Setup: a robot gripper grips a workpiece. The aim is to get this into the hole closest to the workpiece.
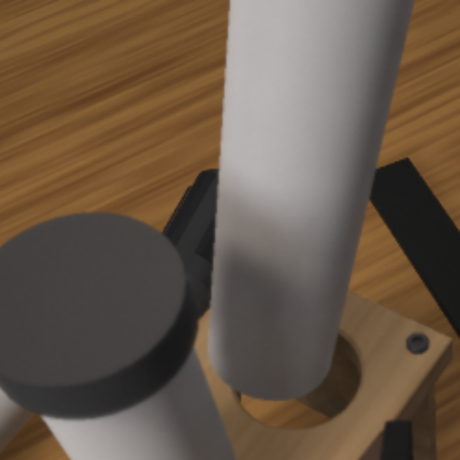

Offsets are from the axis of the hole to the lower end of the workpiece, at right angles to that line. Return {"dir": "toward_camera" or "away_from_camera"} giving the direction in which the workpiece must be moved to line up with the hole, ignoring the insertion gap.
{"dir": "toward_camera"}

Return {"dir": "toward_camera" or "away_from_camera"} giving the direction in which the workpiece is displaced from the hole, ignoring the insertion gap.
{"dir": "away_from_camera"}

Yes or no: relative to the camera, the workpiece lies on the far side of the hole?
Yes

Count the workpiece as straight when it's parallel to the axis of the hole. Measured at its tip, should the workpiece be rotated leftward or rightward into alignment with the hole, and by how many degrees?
Rightward, 14.5°

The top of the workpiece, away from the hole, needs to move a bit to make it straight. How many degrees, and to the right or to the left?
14.5° to the left

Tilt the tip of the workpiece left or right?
Right

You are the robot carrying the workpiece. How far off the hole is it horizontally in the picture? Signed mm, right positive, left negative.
-5 mm

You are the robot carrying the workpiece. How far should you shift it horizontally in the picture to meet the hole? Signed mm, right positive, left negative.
+5 mm

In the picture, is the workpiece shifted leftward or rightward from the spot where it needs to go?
It's shifted leftward.
